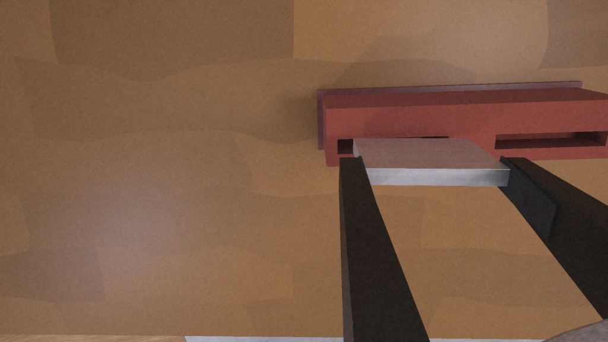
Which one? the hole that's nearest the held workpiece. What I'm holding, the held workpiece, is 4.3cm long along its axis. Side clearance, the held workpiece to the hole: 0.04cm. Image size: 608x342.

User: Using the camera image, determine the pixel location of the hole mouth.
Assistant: (392, 145)
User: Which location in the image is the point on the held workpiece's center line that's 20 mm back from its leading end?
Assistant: (420, 158)
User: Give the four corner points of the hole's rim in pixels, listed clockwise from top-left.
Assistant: (337, 139), (448, 135), (447, 150), (337, 154)
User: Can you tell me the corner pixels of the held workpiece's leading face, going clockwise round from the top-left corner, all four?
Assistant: (353, 137), (468, 138), (466, 152), (352, 151)
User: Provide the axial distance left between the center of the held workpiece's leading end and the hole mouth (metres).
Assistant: 0.0086
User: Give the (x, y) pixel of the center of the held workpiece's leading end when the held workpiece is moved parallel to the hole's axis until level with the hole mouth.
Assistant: (405, 140)
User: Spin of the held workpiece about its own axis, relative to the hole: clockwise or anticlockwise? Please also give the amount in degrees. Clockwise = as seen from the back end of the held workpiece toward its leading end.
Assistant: 2° clockwise
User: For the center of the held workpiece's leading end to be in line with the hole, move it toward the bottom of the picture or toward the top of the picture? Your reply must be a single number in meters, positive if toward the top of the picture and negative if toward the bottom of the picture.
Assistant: -0.0025
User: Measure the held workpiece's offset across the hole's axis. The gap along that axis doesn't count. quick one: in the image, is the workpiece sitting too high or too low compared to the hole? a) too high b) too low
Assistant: a
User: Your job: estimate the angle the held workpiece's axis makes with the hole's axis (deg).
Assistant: 1
